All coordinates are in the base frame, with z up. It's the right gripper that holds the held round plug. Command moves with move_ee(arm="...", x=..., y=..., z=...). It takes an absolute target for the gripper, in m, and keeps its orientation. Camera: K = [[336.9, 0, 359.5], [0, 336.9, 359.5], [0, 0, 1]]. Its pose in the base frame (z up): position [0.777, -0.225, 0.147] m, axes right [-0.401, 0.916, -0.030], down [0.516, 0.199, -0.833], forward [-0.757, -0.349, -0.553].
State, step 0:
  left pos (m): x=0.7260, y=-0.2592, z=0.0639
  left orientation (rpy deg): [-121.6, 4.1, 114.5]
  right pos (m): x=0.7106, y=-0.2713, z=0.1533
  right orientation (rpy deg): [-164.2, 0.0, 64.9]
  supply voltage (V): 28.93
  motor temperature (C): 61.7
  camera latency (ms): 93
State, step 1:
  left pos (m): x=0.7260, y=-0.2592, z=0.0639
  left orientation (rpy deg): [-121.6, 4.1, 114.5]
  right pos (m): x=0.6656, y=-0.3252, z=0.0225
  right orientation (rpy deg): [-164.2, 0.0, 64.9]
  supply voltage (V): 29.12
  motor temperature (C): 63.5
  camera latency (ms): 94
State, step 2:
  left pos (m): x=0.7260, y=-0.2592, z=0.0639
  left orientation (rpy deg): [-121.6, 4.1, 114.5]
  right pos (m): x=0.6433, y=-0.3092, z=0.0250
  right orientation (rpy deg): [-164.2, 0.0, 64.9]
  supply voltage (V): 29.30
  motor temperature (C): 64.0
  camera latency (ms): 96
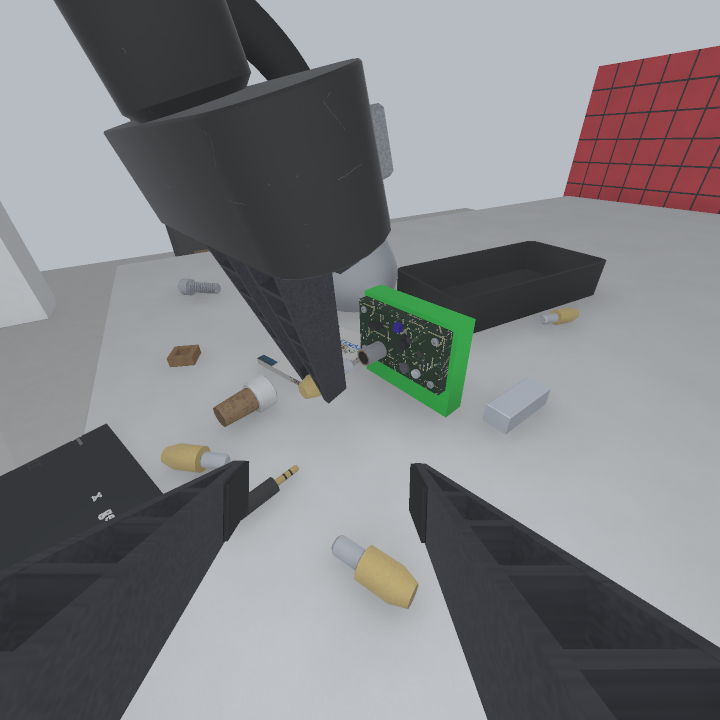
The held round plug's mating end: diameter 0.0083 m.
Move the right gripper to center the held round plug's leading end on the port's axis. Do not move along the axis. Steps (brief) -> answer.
Now at x=0.6433, y=-0.3092, z=0.0250
Move by x=-0.0002, y=-0.0004, z=-0.0009
x: 0.6433 - 0.0002 = 0.6431
y: -0.3092 - 0.0004 = -0.3096
z: 0.0250 - 0.0009 = 0.0241
Answer: move_ee(arm="right", x=0.6431, y=-0.3096, z=0.0241)
